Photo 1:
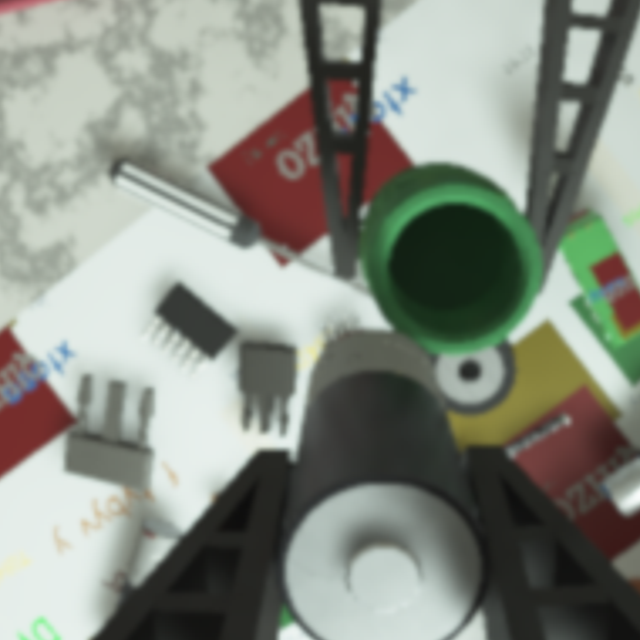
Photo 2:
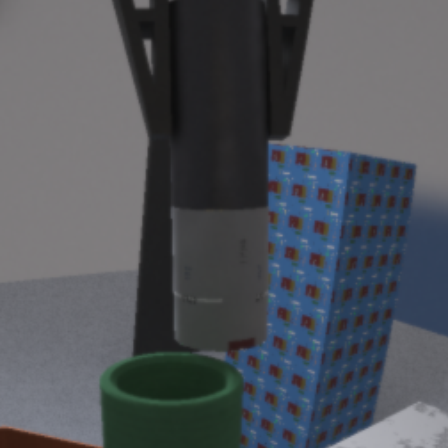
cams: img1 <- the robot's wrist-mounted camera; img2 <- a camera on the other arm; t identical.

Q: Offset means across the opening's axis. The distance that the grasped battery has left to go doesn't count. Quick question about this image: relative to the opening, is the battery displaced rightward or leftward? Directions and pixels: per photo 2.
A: It's displaced rightward.
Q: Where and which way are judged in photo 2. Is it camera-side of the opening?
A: No.
